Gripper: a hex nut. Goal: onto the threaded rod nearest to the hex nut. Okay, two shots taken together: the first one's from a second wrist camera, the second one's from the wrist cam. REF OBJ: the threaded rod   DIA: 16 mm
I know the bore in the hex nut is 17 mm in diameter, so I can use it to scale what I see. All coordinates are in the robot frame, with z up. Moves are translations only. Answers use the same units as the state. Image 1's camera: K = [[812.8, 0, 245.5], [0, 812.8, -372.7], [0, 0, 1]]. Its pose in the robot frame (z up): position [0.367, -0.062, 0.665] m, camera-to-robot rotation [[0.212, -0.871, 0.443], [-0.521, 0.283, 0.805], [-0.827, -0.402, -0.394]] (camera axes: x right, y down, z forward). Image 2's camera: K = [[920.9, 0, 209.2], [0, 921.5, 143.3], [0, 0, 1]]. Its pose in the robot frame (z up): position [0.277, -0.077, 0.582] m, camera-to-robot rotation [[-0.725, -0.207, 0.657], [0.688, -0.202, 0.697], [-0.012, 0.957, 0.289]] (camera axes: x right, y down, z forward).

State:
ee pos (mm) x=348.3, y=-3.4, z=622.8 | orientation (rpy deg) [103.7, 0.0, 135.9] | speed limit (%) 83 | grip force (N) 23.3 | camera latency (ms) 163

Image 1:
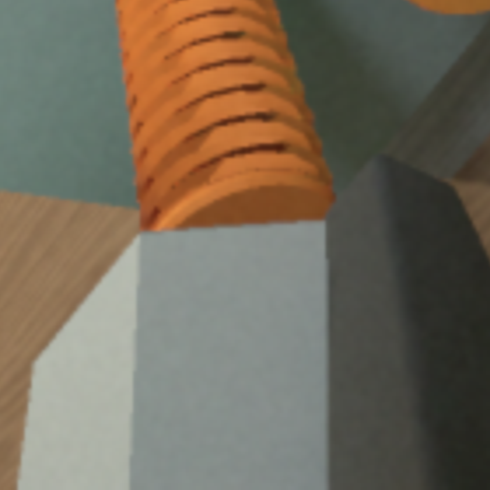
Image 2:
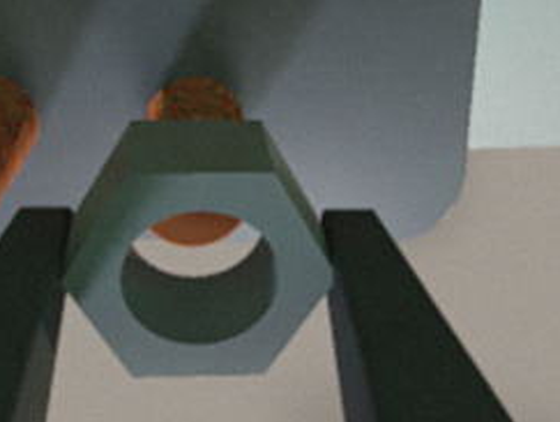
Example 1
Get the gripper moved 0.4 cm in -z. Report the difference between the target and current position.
x=0.0, y=0.0, z=-4.0
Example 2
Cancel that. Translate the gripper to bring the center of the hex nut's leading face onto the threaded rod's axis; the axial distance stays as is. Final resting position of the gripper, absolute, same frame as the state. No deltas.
x=348.7, y=-3.7, z=621.8
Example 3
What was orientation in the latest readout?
[103.7, 0.0, 135.9]
